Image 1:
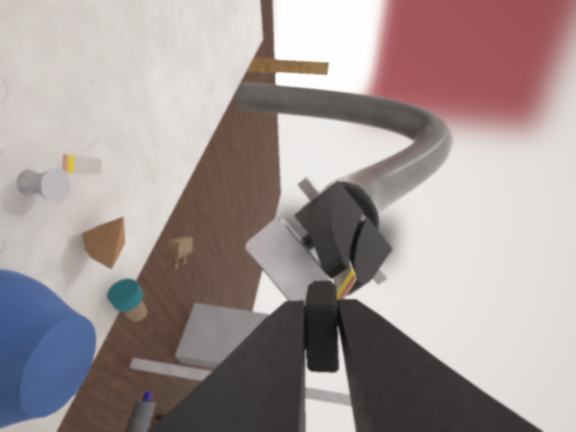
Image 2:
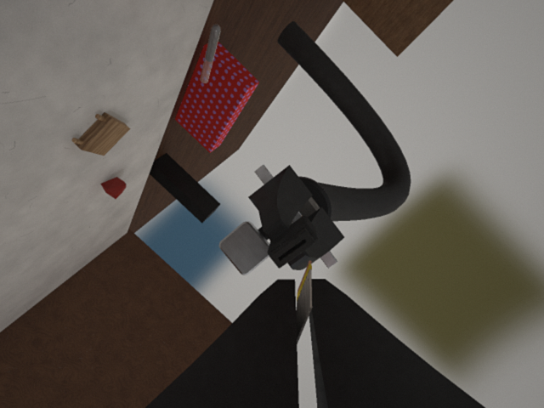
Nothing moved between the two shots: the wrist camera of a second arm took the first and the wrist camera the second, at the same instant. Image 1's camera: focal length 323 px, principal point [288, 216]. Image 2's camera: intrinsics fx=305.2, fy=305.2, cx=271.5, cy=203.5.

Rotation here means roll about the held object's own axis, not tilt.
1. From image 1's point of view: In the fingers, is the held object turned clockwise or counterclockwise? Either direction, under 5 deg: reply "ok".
counterclockwise
